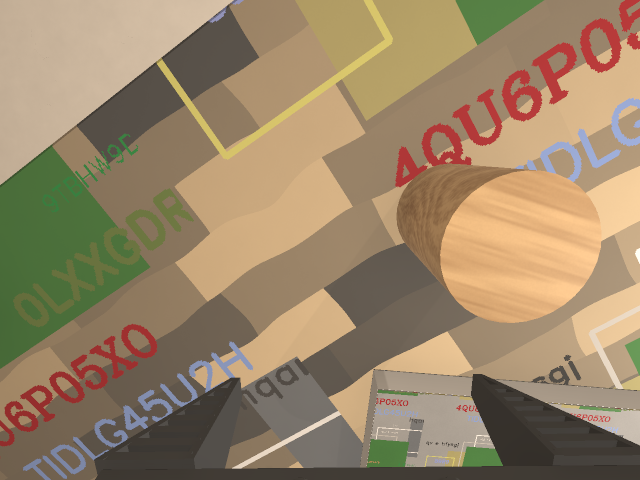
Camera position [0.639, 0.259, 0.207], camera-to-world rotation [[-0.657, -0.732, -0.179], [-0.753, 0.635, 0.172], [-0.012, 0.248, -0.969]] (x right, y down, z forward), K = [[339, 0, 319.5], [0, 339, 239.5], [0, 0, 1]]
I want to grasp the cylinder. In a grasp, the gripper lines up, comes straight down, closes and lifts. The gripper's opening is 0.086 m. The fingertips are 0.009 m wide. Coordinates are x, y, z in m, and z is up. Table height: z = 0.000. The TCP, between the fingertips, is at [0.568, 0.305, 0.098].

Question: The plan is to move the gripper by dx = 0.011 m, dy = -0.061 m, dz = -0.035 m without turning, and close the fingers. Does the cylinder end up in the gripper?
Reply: No.

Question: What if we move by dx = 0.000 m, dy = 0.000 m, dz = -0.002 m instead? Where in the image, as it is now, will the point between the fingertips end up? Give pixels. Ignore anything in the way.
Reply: [355, 383]

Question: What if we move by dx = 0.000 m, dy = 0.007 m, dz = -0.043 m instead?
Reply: [337, 336]
